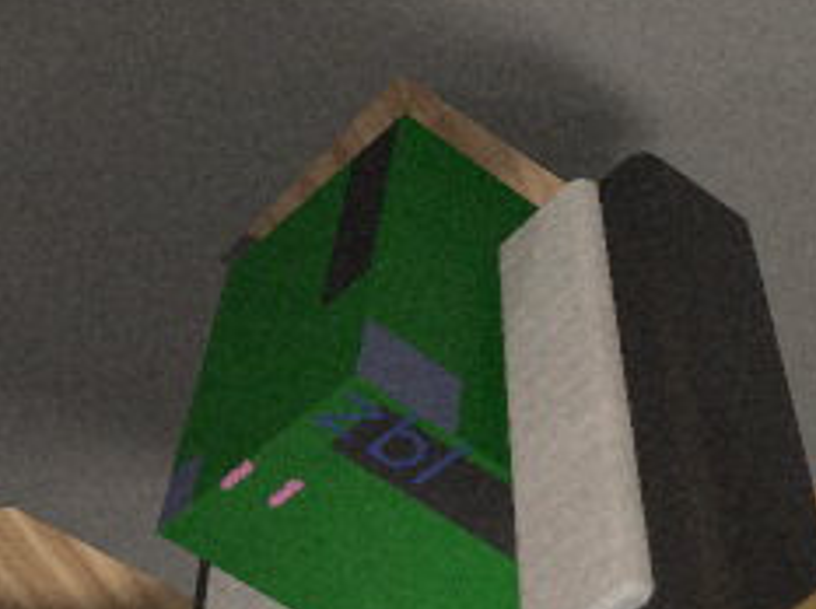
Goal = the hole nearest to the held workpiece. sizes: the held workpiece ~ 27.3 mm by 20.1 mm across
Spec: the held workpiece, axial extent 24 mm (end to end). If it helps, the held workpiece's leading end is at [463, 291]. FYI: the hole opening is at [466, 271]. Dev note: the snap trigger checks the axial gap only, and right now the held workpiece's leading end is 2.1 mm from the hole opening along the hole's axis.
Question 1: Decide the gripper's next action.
Swing the held workpiece's back end 4 degrees right and 3 degrees to the near side, pivoting on its leading end. Then push it straight in.

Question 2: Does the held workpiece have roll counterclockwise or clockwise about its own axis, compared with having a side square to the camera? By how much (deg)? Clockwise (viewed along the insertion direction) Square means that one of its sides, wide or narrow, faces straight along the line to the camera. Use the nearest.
Clockwise, 35 degrees
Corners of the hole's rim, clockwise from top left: [401, 73], [713, 281], [523, 441], [218, 260]
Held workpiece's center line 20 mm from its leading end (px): [434, 512]
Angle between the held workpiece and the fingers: 8 degrees
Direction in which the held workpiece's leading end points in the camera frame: [0.08, -0.60, 0.80]
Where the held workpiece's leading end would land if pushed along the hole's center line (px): [464, 271]
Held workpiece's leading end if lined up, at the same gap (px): [465, 290]
